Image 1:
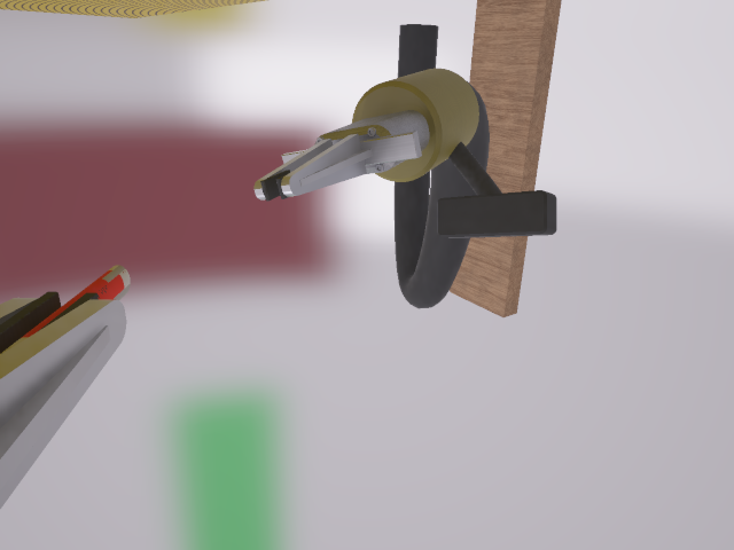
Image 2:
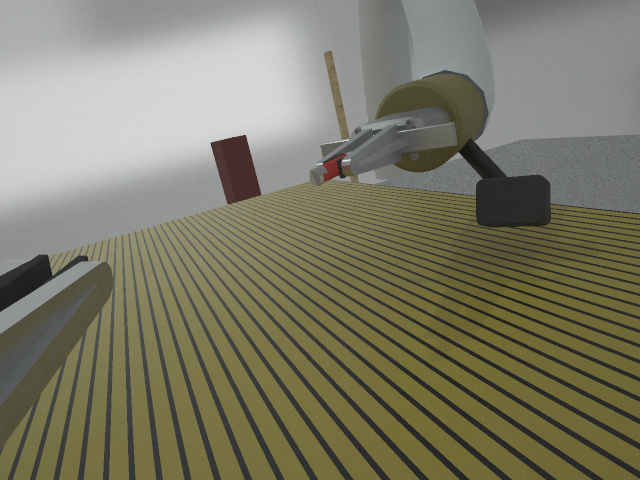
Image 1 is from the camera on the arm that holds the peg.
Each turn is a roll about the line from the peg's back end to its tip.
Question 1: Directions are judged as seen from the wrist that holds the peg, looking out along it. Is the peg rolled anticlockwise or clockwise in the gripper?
clockwise

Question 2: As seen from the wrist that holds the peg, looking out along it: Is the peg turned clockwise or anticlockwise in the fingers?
clockwise

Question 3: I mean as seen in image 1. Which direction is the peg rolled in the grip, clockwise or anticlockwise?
clockwise

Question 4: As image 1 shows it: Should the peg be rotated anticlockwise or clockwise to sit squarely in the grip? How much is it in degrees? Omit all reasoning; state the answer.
12.6° anticlockwise
